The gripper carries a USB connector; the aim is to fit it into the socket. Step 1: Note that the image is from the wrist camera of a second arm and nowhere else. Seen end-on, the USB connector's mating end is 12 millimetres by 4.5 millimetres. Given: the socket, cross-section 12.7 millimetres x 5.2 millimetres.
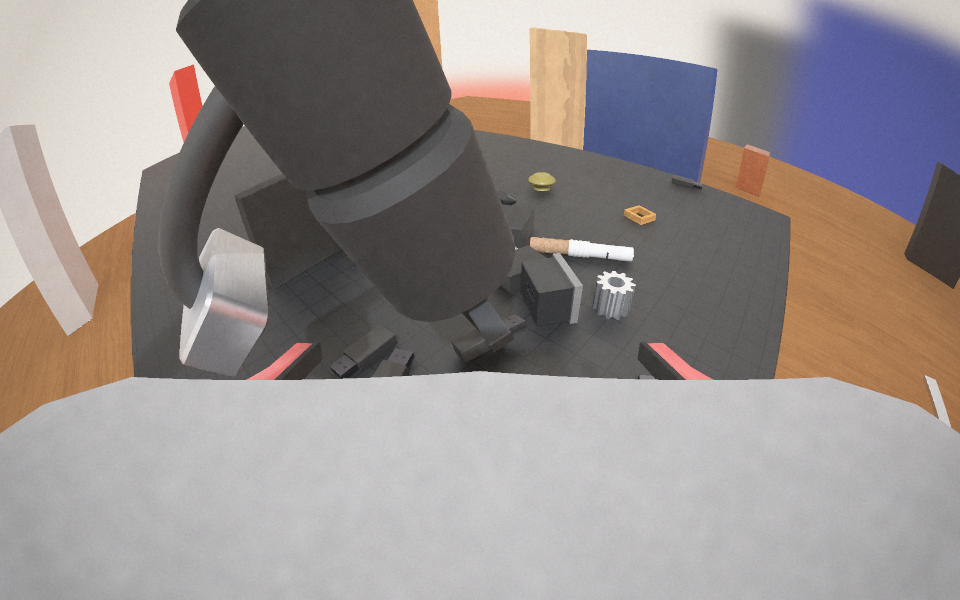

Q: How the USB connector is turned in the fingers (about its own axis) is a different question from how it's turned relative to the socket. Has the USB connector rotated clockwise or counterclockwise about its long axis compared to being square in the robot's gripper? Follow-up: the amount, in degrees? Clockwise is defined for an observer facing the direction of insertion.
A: counterclockwise, 27°
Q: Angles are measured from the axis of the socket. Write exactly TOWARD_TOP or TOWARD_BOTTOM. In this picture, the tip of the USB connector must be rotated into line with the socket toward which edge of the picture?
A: TOWARD_BOTTOM
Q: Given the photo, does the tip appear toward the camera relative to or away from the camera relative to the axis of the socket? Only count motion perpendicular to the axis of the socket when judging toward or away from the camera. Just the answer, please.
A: toward
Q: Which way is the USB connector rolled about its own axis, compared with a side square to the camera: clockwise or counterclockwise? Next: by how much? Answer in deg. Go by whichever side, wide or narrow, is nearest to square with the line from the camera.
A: clockwise, 30°
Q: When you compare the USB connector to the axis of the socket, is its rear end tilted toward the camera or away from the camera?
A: toward
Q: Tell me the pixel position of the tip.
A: (520, 319)
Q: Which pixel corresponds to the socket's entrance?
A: (530, 291)
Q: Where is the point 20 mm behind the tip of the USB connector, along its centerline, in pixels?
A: (491, 335)
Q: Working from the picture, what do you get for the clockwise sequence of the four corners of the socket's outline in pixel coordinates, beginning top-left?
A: (527, 282), (534, 294), (533, 301), (527, 289)
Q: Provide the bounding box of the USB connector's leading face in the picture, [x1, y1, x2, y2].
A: [515, 313, 527, 326]
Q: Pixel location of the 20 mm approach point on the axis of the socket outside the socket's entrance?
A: (499, 296)
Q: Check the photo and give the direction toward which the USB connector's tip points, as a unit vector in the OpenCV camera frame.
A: [0.87, -0.41, 0.27]
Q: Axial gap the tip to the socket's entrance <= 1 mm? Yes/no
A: no
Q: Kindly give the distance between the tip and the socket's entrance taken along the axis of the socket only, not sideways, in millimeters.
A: 11.6 mm
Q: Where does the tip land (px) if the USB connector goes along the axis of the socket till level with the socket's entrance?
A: (539, 316)
